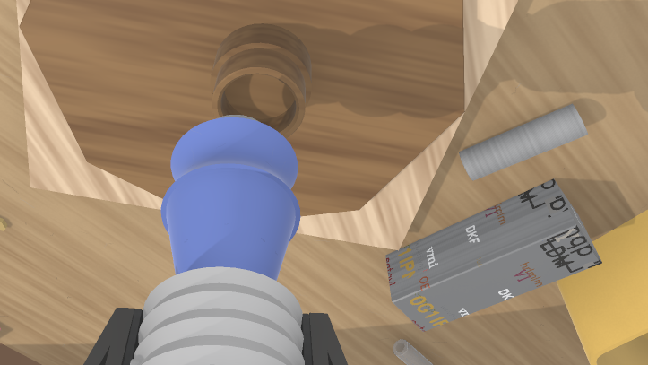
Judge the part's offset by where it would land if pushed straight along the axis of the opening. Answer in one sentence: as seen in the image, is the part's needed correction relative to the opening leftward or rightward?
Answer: Its needed correction is rightward.
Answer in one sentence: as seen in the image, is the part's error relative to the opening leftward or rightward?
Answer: Its error is leftward.
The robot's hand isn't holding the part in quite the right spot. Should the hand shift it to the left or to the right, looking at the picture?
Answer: It should shift it to the right.
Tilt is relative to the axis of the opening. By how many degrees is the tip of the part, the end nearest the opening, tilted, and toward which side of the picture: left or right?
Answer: 3° to the left
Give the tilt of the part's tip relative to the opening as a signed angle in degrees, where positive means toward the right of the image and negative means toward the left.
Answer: -3°
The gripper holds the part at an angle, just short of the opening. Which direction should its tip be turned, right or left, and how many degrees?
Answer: Right, 3 degrees
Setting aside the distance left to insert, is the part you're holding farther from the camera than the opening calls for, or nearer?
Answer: Farther
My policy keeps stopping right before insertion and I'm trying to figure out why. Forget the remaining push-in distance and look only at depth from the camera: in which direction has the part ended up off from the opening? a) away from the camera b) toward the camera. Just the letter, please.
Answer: a
